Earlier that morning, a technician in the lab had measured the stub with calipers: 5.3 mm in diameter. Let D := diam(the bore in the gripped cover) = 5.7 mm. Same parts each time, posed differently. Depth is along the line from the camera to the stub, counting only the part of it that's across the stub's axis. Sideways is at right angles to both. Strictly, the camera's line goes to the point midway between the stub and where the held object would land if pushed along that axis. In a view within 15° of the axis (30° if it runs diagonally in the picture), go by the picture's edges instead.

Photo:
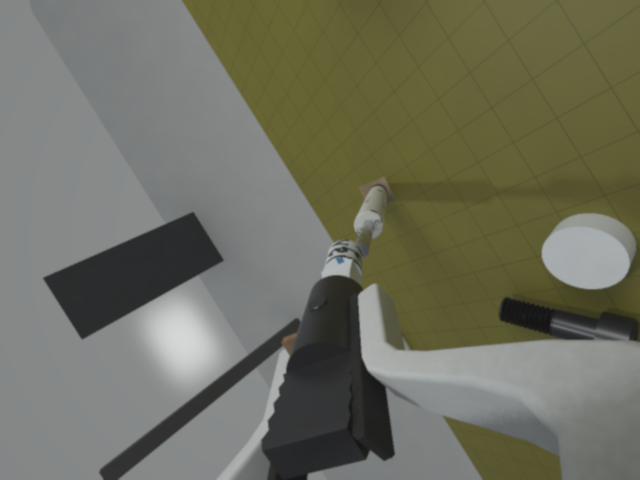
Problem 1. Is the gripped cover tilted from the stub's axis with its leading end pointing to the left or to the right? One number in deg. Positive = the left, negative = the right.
5

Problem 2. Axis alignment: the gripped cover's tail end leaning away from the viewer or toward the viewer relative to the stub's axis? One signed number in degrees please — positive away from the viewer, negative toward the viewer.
3

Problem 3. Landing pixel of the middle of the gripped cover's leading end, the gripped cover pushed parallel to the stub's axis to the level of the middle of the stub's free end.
(348, 246)

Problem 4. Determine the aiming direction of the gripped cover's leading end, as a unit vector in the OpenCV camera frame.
[0.13, -0.34, 0.93]

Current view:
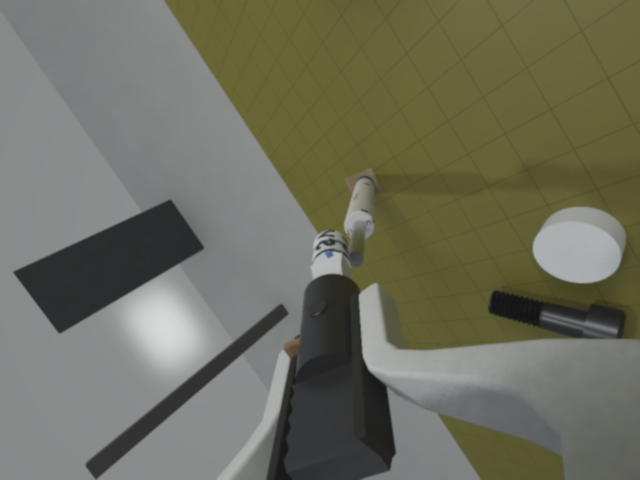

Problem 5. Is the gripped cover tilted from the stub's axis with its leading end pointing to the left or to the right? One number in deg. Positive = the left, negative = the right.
9

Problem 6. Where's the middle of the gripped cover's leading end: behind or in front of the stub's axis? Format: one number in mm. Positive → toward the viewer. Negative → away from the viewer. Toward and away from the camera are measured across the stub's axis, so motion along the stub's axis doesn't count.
3

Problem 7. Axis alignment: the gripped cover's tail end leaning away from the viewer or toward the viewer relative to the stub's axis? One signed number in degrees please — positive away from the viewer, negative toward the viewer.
5

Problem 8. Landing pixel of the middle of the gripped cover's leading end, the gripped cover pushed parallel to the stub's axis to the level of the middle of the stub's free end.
(331, 244)

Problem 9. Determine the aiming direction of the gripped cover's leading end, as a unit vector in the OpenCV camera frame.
[0.01, -0.43, 0.90]

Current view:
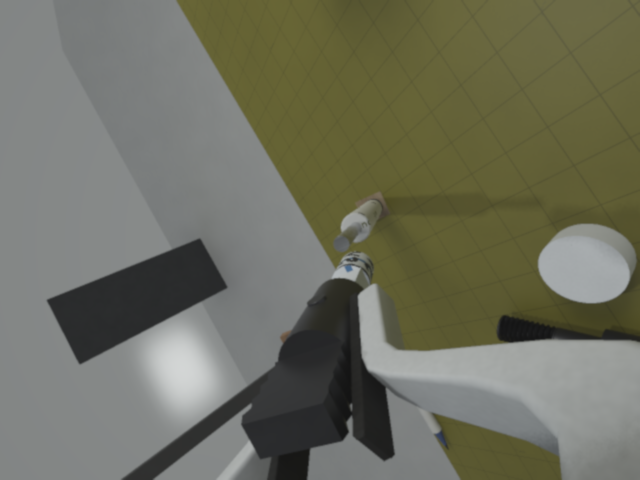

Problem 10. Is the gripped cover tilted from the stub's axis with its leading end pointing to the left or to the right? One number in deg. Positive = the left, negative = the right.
0

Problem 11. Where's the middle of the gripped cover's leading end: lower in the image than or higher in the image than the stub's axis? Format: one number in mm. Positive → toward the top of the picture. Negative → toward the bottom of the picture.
-7

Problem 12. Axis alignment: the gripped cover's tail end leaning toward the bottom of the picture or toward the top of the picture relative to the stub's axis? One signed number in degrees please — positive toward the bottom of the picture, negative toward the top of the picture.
4

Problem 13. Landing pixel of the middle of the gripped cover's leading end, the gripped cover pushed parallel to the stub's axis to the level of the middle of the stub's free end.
(358, 264)

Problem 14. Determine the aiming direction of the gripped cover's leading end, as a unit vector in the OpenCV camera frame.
[0.23, -0.23, 0.94]

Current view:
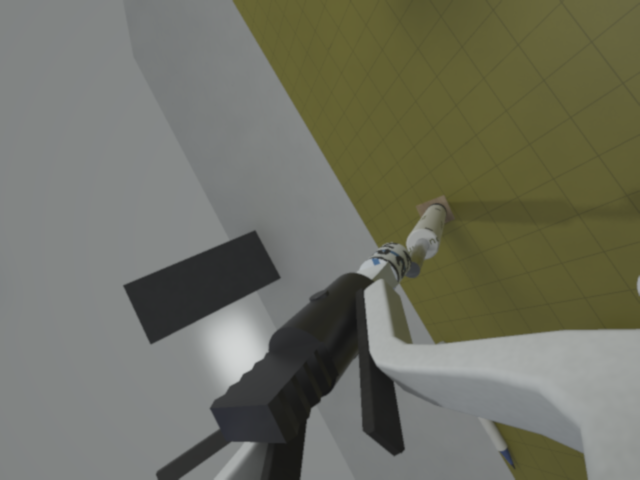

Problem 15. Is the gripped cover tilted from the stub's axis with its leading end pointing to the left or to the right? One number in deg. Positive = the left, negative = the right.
-4

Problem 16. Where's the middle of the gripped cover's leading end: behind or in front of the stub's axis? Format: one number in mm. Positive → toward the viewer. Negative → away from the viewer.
2

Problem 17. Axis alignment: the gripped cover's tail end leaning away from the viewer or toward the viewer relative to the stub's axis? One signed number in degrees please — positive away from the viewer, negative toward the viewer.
9

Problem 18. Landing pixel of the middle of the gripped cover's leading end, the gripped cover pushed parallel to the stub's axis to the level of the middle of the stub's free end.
(396, 256)

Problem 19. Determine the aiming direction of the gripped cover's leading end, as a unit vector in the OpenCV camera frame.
[0.48, -0.29, 0.83]

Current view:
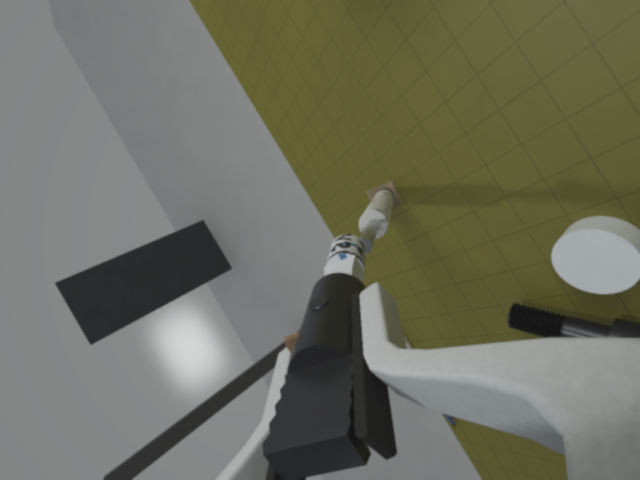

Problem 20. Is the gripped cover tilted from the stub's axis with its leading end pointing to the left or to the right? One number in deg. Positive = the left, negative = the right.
8

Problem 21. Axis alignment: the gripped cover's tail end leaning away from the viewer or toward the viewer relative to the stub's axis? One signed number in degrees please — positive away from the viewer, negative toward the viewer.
6

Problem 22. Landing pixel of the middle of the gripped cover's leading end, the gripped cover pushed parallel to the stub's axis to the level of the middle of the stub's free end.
(352, 242)

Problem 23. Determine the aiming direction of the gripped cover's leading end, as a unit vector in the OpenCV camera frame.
[0.14, -0.38, 0.91]

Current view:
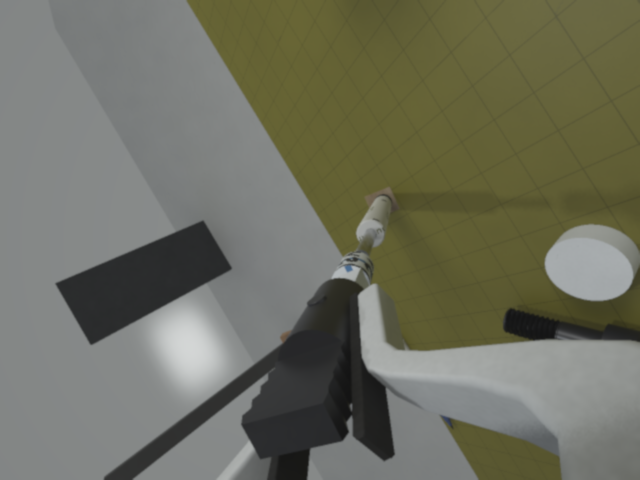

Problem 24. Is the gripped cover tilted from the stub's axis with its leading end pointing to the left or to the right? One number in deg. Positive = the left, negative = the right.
0

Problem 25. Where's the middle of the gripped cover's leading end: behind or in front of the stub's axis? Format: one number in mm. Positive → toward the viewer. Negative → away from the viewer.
0

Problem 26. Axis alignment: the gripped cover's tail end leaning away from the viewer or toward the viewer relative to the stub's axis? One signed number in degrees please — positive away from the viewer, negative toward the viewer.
0

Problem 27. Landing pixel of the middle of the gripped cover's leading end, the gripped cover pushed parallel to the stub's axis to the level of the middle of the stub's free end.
(361, 257)

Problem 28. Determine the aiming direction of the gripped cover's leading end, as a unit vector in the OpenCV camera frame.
[0.23, -0.23, 0.94]

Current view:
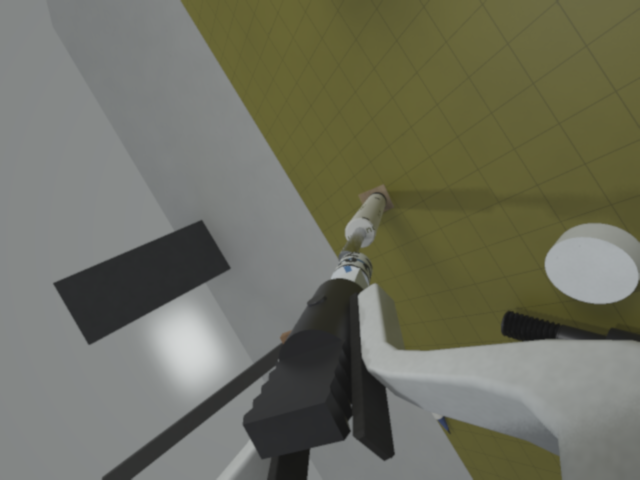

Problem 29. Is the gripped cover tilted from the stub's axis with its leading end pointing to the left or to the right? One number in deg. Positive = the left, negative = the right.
0

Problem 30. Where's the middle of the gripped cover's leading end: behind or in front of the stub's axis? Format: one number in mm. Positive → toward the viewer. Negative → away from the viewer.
-1

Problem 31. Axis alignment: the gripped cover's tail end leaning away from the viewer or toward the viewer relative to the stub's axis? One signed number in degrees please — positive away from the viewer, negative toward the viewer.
-1

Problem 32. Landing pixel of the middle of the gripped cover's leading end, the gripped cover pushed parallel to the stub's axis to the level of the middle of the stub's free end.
(356, 266)

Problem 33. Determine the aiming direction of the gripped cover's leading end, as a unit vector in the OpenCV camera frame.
[0.22, -0.23, 0.95]

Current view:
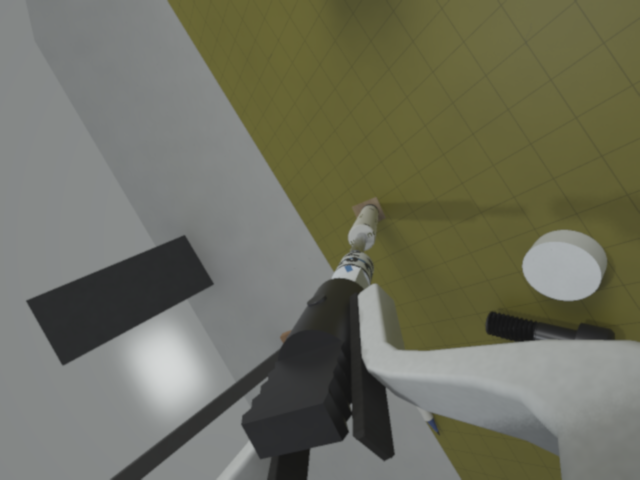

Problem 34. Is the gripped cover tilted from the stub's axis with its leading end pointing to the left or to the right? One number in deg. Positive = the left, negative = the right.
-3

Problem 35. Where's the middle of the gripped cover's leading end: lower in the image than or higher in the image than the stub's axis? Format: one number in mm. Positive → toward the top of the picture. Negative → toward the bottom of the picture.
1

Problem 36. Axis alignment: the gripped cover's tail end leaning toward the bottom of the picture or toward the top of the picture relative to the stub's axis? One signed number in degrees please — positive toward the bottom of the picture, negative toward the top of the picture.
3

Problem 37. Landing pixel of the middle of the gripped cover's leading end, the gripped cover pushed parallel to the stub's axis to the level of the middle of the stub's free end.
(360, 254)

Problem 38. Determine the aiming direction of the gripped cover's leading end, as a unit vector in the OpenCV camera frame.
[0.23, -0.23, 0.94]
